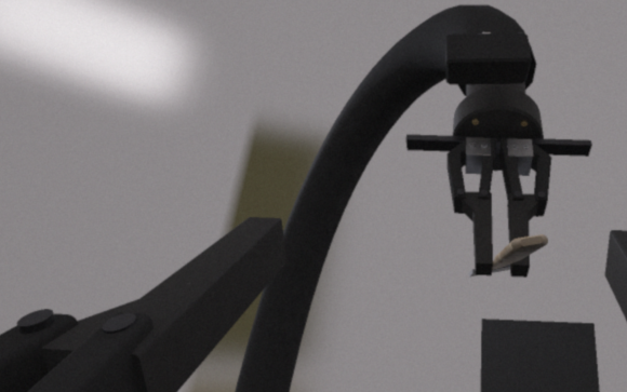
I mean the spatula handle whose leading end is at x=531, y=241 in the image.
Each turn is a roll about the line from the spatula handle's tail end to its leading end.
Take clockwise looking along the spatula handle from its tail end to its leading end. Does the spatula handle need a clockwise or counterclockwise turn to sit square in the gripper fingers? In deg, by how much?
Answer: counterclockwise, 12°
